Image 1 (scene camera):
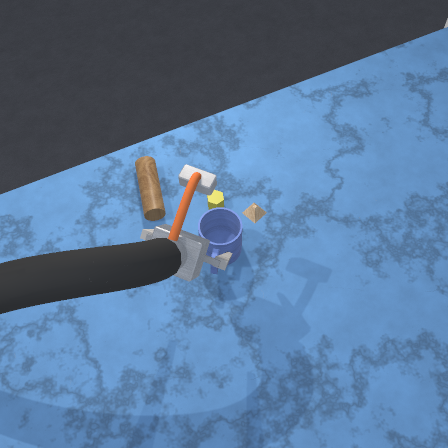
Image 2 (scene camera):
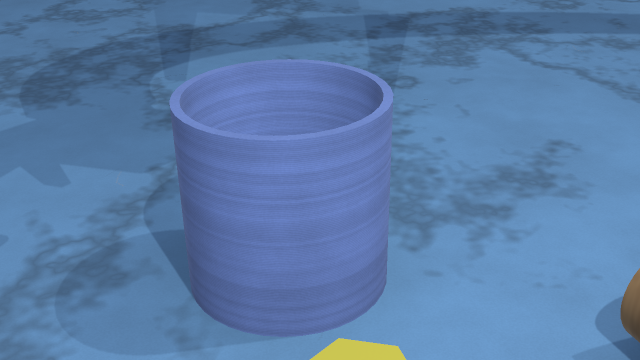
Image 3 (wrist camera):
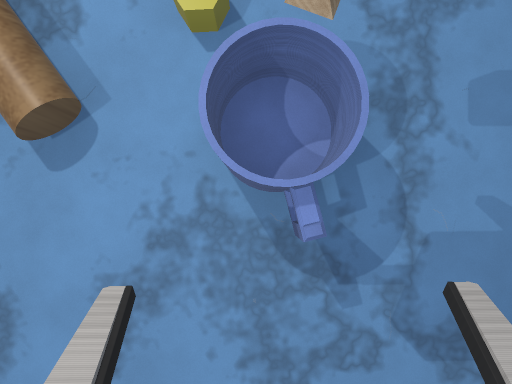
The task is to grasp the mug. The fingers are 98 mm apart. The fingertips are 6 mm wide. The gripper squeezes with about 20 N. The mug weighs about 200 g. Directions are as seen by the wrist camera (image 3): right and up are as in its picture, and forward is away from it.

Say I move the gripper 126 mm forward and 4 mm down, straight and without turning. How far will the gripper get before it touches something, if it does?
All the way

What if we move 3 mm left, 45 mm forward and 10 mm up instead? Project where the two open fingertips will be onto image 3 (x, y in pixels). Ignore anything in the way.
(161, 240) and (387, 237)

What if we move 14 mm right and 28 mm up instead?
(177, 200) and (487, 196)

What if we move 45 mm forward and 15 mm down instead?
(167, 298) and (393, 296)

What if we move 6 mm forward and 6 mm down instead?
(140, 304) and (435, 301)

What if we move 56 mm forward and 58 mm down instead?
(172, 383) and (384, 381)

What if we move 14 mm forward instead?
(147, 280) and (424, 276)
